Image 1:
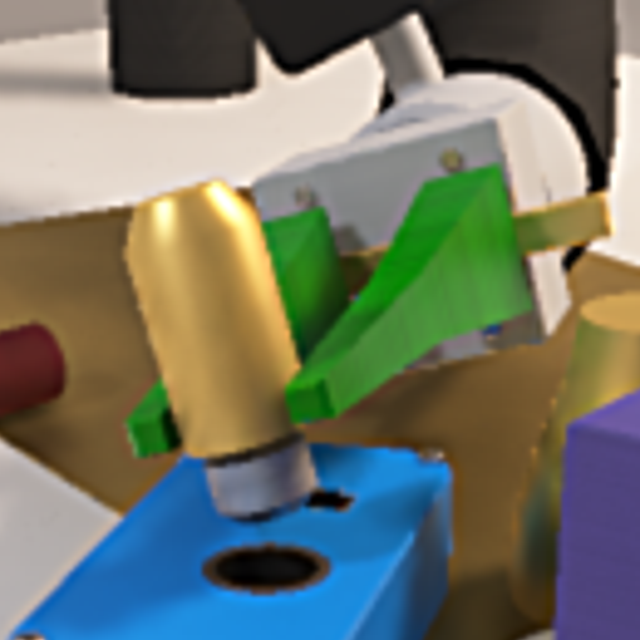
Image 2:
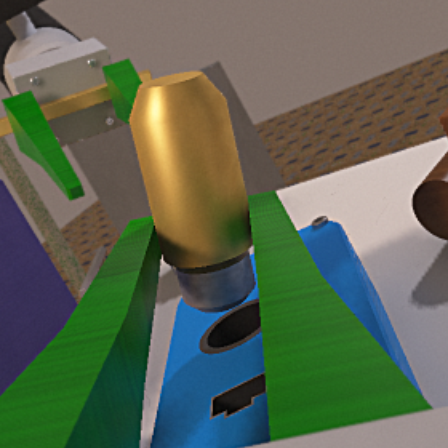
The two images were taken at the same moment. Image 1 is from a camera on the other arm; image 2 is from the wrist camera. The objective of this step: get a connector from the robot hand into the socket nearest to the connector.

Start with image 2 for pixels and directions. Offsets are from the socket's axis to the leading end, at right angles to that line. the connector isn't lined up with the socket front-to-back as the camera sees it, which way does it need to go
back, away from the camera
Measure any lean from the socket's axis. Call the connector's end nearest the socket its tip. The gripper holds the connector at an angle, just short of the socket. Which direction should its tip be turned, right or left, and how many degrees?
Right, 15.4 degrees
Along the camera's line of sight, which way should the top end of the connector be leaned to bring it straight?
Away from the camera
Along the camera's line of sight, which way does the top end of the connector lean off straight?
Toward the camera
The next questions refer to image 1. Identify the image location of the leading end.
(271, 511)
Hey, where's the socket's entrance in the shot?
(266, 568)
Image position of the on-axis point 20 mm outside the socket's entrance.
(264, 458)
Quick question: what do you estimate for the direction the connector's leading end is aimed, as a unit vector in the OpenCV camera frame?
[0.27, 0.90, 0.35]
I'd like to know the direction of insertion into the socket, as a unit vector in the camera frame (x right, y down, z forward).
[0.01, 0.88, 0.47]
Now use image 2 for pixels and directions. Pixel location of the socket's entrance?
(239, 324)
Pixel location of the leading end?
(221, 300)
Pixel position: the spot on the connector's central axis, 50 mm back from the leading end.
(175, 101)
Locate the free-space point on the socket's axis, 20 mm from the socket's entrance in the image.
(200, 256)
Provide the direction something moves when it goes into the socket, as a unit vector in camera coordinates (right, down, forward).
[0.47, 0.87, 0.16]
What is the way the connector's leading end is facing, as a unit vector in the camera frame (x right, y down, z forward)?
[0.20, 0.96, 0.21]
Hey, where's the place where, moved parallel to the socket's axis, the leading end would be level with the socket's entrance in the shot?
(239, 331)
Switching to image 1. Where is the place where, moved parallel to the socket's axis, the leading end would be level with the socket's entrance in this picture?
(272, 560)
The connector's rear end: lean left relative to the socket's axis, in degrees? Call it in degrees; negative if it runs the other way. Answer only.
+14.9
